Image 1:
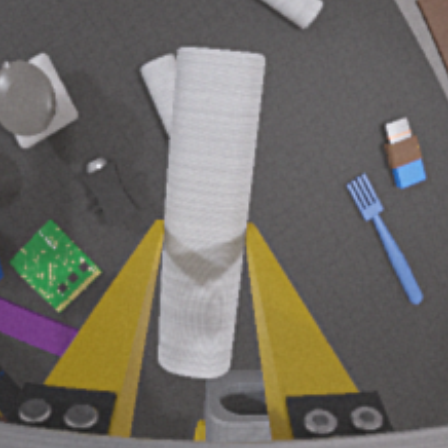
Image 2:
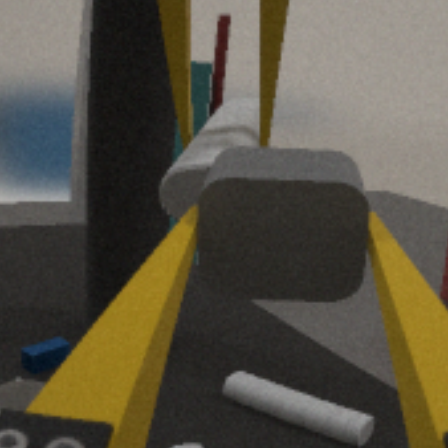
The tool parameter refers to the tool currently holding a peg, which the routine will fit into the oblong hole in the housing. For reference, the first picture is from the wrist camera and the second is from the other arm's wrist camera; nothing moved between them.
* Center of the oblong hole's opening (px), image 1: [254, 398]
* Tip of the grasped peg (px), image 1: [193, 363]
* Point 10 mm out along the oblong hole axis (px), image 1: [256, 380]
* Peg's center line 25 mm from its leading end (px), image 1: [197, 310]
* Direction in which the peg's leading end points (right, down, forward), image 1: [-0.10, 0.96, 0.25]
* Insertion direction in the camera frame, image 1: [-0.07, 0.95, 0.29]
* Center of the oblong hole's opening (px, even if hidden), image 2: [275, 194]
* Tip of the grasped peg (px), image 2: [200, 195]
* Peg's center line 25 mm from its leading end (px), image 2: [212, 172]
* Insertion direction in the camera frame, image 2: [0.06, 0.31, -0.95]
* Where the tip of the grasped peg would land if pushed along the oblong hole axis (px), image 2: [193, 211]
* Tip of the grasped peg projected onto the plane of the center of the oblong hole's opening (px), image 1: [193, 387]
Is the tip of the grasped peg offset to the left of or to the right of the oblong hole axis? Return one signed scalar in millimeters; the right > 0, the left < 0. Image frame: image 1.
-25.5
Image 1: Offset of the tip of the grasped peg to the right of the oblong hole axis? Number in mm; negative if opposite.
-25.5
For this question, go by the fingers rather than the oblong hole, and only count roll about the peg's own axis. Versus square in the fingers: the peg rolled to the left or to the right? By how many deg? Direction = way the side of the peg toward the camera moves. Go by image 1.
9° left
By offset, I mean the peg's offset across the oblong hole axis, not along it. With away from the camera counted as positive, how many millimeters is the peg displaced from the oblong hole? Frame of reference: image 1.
3.9 mm
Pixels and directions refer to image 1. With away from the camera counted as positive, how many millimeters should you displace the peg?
-3.9 mm
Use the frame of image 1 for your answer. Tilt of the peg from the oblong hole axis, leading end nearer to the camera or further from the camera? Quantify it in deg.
2° nearer
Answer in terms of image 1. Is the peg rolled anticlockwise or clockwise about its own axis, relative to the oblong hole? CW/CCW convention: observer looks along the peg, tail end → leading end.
Clockwise
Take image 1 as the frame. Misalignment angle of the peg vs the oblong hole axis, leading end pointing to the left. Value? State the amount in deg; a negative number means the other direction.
2
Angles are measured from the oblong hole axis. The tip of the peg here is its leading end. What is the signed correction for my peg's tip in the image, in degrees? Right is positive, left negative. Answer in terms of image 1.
2°
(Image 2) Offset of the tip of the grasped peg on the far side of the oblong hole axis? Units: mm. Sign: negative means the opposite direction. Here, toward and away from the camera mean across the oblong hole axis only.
11.9
